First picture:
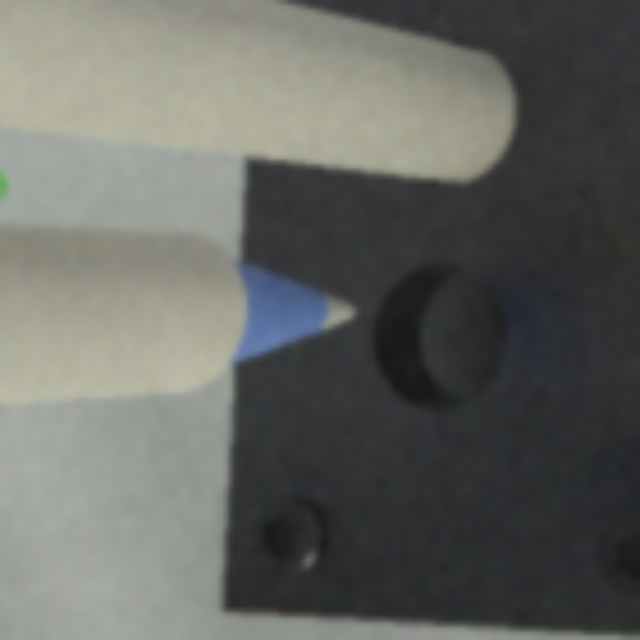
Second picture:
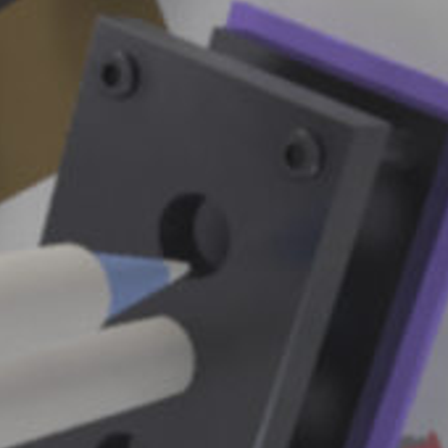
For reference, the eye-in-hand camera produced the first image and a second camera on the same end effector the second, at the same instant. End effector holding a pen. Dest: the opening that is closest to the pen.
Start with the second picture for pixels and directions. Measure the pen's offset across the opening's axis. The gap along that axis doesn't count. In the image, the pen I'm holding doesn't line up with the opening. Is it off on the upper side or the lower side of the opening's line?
lower
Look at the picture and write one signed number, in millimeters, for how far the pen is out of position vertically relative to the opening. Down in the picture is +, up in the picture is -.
+3.4 mm
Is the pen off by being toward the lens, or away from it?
Toward the lens, 2.5 mm.
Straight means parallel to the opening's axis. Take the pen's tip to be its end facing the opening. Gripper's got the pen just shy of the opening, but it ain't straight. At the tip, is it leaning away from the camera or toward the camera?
Away
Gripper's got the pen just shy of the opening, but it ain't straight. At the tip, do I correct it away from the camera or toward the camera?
Toward
